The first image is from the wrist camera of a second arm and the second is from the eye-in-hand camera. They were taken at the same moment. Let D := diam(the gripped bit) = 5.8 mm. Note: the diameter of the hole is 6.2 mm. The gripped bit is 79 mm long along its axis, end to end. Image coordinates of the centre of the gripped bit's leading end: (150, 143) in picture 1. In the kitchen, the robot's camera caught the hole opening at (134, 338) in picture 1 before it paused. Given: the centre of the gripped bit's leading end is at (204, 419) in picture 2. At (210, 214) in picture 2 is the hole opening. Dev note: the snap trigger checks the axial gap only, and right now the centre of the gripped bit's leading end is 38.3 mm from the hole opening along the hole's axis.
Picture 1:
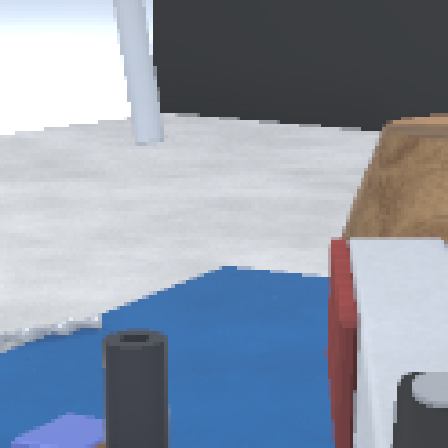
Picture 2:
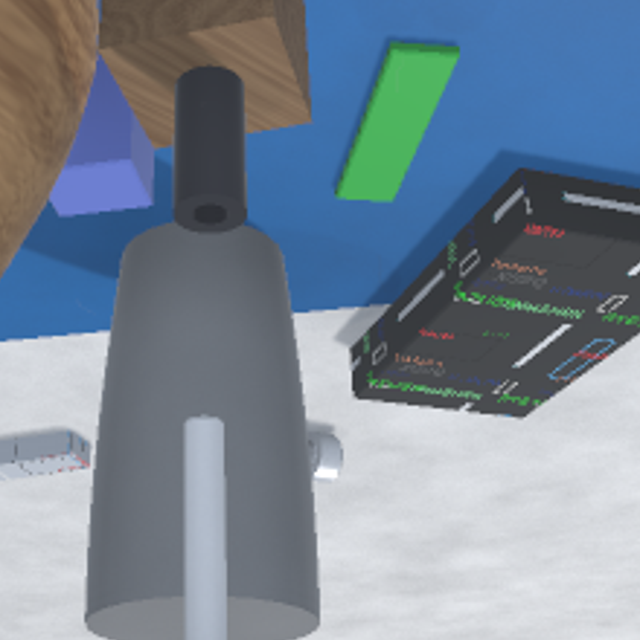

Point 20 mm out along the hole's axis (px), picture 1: (132, 237)
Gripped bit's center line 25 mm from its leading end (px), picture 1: (130, 13)
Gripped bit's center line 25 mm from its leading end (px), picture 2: (205, 598)
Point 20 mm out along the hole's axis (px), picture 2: (210, 321)
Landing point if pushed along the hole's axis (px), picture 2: (203, 200)
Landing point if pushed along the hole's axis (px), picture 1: (154, 341)
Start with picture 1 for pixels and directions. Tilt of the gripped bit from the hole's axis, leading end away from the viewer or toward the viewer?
Toward
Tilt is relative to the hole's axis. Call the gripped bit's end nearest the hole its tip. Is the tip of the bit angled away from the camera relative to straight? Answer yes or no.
no
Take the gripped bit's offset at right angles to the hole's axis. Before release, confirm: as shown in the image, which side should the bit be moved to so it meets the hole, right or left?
Left
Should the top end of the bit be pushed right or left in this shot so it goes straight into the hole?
Right.
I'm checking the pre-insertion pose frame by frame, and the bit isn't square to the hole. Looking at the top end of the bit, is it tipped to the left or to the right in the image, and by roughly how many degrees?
To the left, about 8°
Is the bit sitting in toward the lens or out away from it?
in
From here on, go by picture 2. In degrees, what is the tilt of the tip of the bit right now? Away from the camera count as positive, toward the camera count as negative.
-10°
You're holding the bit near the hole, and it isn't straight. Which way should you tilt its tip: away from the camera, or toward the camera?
away
